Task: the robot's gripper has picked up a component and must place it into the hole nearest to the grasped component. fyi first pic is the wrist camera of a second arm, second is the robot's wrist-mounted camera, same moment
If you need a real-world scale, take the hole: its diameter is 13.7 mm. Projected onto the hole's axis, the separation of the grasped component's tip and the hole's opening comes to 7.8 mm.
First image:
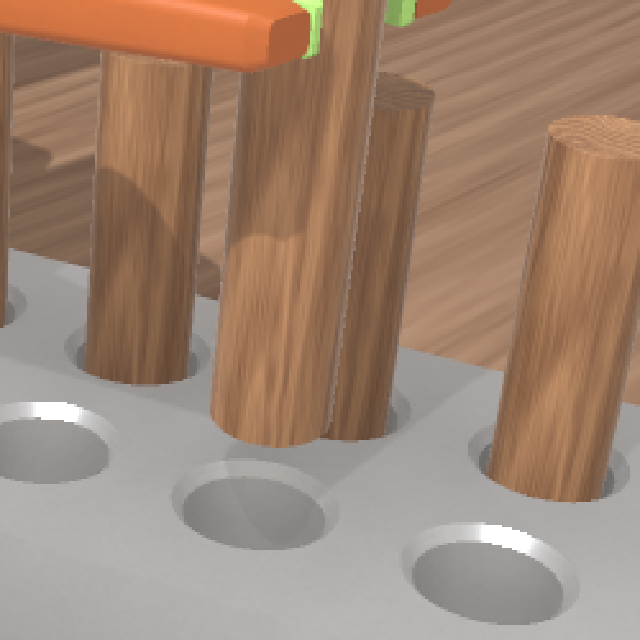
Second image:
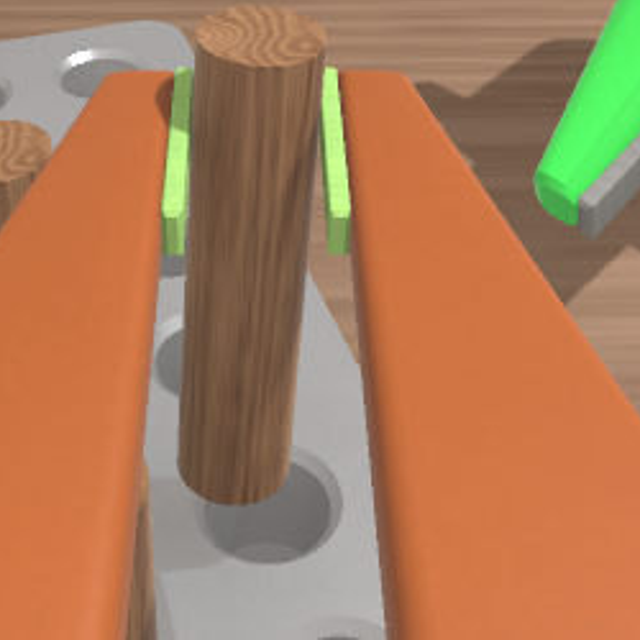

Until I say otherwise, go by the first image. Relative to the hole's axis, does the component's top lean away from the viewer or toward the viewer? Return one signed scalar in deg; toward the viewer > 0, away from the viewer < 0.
4

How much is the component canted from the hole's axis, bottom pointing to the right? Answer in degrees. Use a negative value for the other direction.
0

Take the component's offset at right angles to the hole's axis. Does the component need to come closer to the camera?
Yes.

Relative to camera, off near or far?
Far

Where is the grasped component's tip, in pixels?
(270, 412)

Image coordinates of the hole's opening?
(255, 503)

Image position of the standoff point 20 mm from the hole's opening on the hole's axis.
(275, 316)

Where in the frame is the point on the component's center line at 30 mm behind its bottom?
(302, 124)

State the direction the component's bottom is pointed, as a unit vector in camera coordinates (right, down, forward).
[-0.04, 0.84, 0.54]

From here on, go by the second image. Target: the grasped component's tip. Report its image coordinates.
(233, 461)

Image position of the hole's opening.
(267, 499)

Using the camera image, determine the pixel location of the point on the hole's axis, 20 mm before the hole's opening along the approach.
(268, 357)

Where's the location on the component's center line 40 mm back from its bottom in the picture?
(255, 128)

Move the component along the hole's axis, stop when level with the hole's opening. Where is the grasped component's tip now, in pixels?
(233, 514)

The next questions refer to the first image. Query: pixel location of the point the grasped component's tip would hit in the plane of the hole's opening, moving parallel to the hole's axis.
(262, 482)
